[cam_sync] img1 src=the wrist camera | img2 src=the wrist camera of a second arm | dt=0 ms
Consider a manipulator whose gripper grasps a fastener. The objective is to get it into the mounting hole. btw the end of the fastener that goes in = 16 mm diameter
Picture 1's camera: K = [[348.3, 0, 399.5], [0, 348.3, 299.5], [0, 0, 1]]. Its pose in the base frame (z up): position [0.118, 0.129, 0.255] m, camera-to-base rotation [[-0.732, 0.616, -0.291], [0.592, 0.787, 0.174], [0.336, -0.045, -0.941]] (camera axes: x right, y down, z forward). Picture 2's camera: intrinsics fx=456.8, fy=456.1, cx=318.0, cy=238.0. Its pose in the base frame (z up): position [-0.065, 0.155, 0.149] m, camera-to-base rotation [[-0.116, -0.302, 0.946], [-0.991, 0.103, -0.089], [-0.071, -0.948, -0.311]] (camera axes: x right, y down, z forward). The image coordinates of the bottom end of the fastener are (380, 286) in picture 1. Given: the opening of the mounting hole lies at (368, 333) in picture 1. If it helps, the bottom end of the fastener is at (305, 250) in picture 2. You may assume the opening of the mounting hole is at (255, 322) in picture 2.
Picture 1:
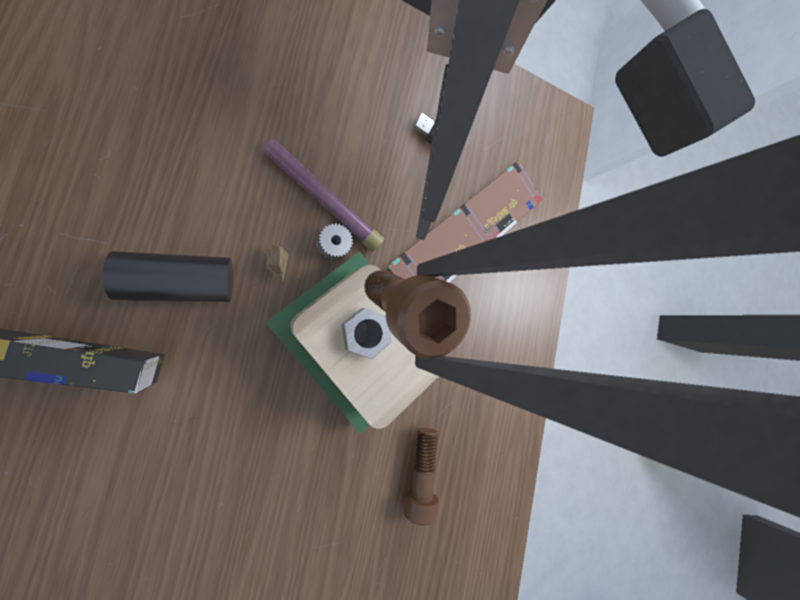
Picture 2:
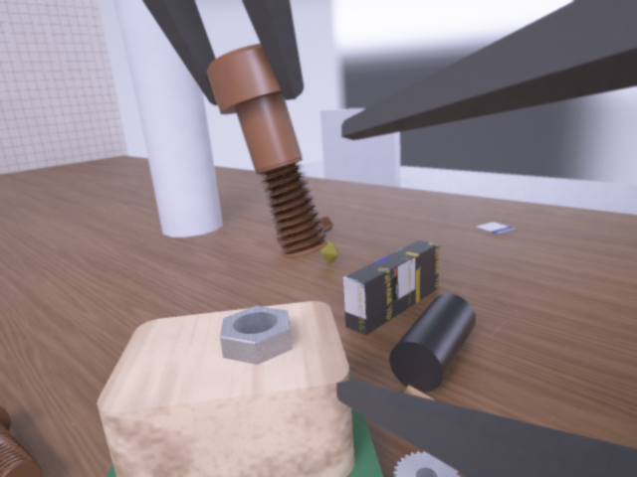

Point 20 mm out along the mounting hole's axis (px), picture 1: (378, 335)
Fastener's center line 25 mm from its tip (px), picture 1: (397, 297)
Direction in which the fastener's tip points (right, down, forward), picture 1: [-0.33, -0.21, 0.92]
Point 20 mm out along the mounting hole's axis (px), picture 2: (249, 272)
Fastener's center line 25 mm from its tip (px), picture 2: (282, 175)
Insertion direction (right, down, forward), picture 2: [0.07, 0.95, 0.31]
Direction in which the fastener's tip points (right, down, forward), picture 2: [0.29, 0.94, 0.18]
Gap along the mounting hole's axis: 30.4 mm
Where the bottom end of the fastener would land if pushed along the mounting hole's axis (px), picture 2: (312, 333)
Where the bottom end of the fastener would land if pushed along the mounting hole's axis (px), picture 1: (364, 290)
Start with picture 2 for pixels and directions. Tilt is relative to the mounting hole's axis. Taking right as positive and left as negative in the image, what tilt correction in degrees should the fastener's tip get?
-12°
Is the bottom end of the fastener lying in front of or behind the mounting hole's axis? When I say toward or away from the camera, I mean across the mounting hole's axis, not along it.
In front
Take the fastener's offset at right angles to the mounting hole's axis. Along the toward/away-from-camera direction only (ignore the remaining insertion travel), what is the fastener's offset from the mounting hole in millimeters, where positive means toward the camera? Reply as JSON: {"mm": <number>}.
{"mm": 13.0}
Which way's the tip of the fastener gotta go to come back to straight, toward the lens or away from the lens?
Away
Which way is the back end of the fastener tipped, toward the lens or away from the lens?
Away from the lens
